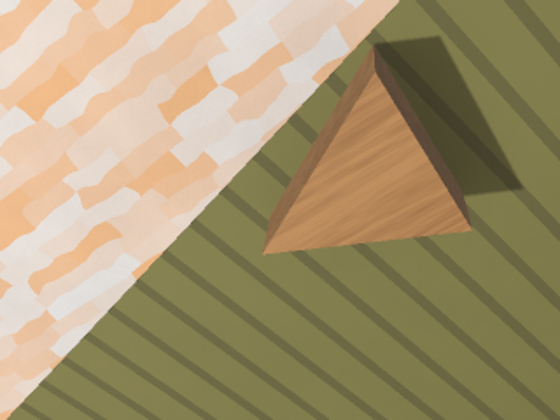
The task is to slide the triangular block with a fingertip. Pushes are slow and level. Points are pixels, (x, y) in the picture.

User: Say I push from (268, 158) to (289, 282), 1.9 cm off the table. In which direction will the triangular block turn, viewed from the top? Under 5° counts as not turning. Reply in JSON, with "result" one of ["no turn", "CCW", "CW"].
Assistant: {"result": "CCW"}
